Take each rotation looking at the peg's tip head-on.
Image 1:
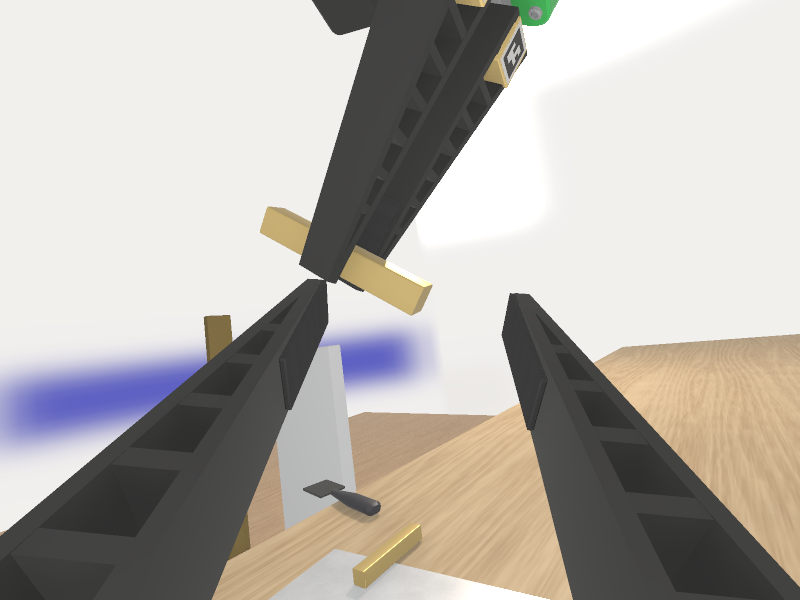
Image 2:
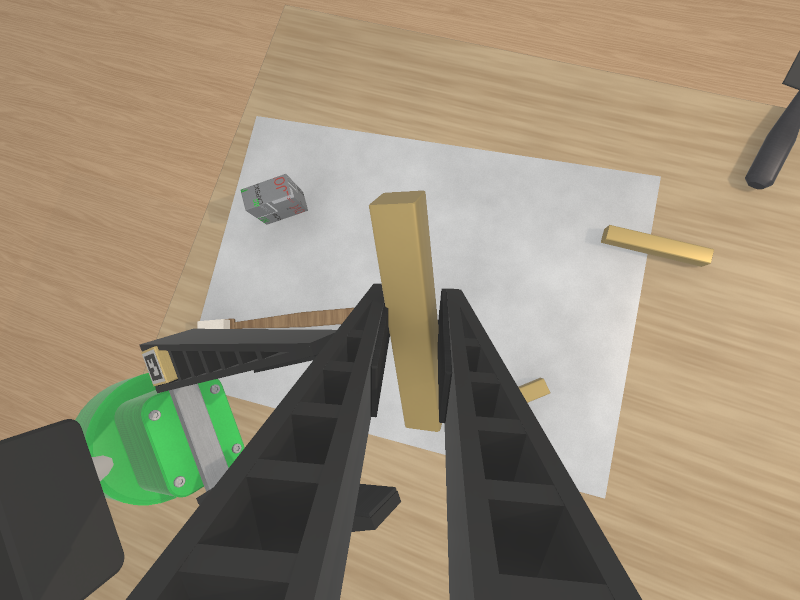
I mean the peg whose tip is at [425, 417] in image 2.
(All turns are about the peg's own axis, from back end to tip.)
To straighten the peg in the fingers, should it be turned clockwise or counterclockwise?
Clockwise
